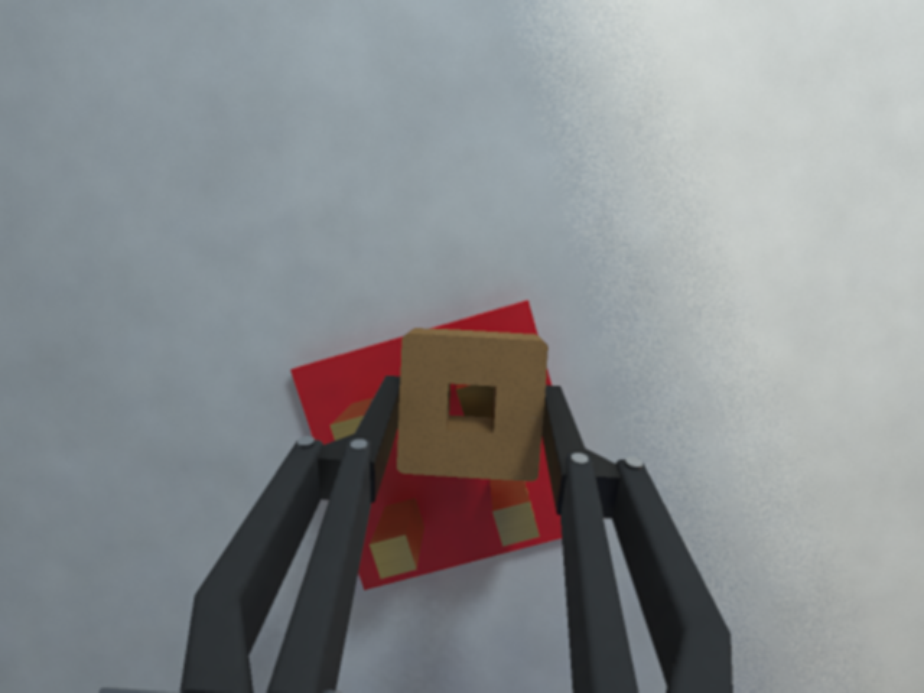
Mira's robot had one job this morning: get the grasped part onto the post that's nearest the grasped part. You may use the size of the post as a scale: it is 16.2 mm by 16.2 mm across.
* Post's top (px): [480, 402]
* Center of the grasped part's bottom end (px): [471, 395]
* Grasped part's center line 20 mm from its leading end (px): [471, 408]
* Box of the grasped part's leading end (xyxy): [404, 327, 541, 461]
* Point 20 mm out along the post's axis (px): [481, 414]
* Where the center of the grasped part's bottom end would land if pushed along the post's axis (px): [472, 390]
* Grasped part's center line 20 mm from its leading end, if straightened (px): [471, 407]

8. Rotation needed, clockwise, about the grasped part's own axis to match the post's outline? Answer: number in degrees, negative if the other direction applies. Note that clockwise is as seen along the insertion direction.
-19

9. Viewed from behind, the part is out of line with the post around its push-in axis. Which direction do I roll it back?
Counterclockwise

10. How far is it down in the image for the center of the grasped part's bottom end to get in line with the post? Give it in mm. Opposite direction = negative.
5.0

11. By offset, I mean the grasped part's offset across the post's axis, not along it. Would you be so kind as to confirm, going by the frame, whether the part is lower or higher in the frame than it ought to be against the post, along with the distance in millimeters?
Higher, 5.0 mm

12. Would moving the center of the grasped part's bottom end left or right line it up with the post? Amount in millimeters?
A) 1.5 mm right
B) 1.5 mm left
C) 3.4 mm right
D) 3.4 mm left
C
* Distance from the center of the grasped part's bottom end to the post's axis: 6.0 mm
